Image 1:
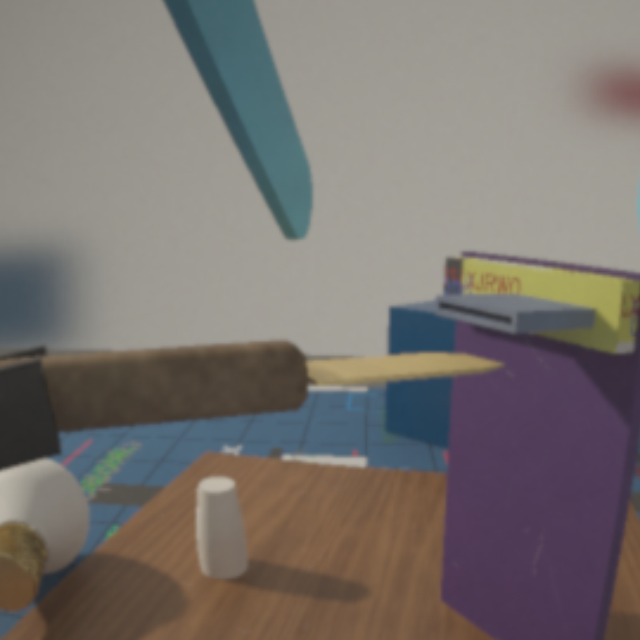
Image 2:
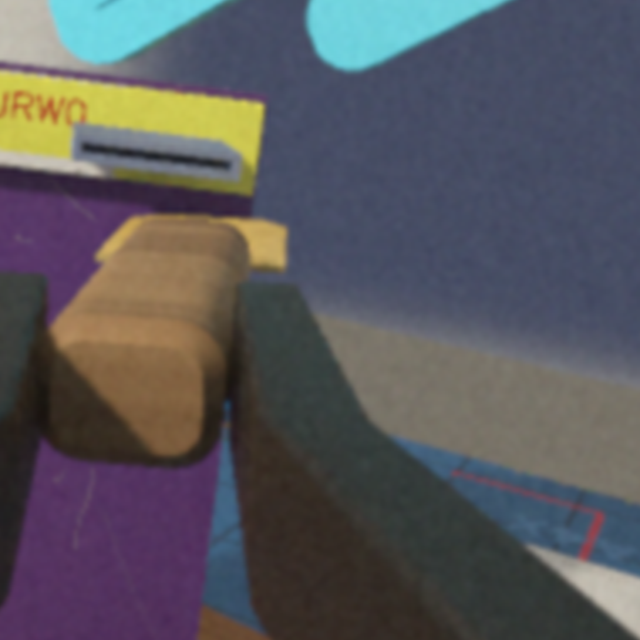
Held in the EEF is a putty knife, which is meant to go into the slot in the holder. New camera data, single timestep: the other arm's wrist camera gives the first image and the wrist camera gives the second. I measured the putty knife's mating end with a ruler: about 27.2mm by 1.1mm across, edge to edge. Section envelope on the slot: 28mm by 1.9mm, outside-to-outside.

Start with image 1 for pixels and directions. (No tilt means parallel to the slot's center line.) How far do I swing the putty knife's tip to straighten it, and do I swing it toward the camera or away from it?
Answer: 11.0°, away from the camera
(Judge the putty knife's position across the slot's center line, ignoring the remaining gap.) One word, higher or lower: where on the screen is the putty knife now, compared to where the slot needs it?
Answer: lower
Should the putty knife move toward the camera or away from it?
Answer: away
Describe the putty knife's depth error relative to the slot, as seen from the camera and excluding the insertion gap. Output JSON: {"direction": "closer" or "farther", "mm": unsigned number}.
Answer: {"direction": "closer", "mm": 8}
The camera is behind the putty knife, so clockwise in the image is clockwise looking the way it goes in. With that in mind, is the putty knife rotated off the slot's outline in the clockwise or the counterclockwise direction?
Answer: It's rotated off in the counterclockwise direction.
